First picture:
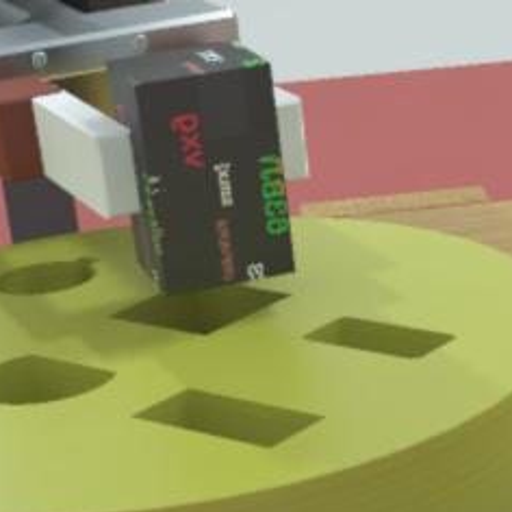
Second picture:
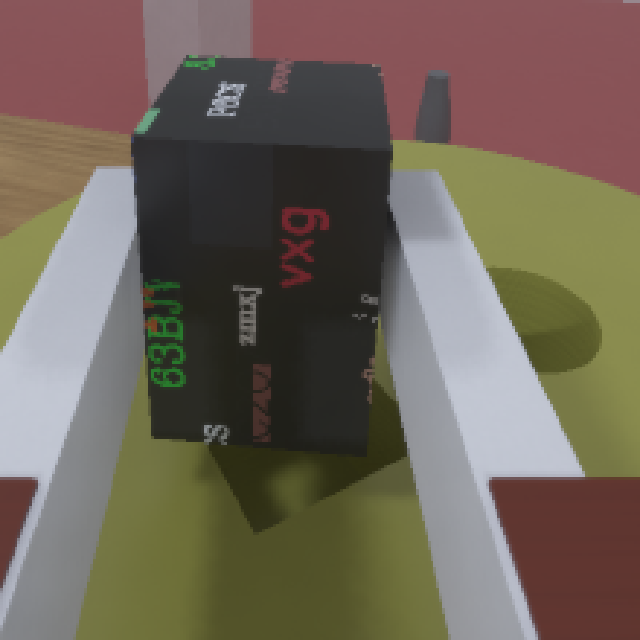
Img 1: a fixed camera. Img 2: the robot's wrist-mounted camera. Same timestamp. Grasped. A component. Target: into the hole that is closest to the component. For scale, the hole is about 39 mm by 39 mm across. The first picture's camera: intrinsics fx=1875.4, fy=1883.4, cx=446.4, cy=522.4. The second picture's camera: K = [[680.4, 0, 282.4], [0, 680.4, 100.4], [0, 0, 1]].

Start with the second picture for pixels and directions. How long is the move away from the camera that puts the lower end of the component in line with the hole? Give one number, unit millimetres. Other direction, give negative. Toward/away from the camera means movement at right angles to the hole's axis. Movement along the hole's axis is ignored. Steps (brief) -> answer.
The second picture: tip at [269, 368], hole at [296, 411]
The first picture: tip at [214, 267], hole at [200, 305]
Let g be the gap along the axis, d the offset away from the second picture's camera, and s the offset to the right in the second picture
s ≈ -5.7 mm
In the second picture it looks 7.8 mm out along the axis: 0.69 g + 0.72 d + 0.02 s = 7.8
In the first picture it looks 10.5 mm out along the axis: 0.95 g - 0.3 d - 0.09 s = 10.5
Solving: g = 10.7 mm, d = 0.7 mm
Answer: -0.7
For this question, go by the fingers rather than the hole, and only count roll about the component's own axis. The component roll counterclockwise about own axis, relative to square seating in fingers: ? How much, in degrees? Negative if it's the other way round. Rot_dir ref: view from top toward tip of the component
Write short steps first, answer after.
Across its tip, its midline runs from [176, 361] to [363, 375]
Square in the fingers, that would run from [174, 368] to [362, 368]
So it's rolled about 6° clockwise
Answer: -6
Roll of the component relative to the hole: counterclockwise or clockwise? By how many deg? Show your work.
Across its tip, its midline runs from [176, 361] to [363, 375]
Matched to the hole, that would run from [180, 403] to [347, 337]
So it's rolled about 34° clockwise
Answer: clockwise, 34°
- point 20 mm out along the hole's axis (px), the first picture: [191, 239]
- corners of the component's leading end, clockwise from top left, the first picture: [137, 262], [259, 239], [296, 272], [166, 297]
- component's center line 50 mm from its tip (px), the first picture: [191, 95]
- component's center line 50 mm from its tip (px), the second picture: [272, 145]
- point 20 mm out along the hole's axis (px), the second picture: [298, 334]
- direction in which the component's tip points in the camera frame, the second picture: [-0.02, 0.93, 0.37]
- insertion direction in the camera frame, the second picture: [-0.01, 0.93, 0.37]
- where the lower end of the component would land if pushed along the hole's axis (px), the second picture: [269, 408]
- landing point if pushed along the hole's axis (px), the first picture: [219, 302]
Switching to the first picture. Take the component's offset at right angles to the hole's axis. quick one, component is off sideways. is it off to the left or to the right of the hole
to the right
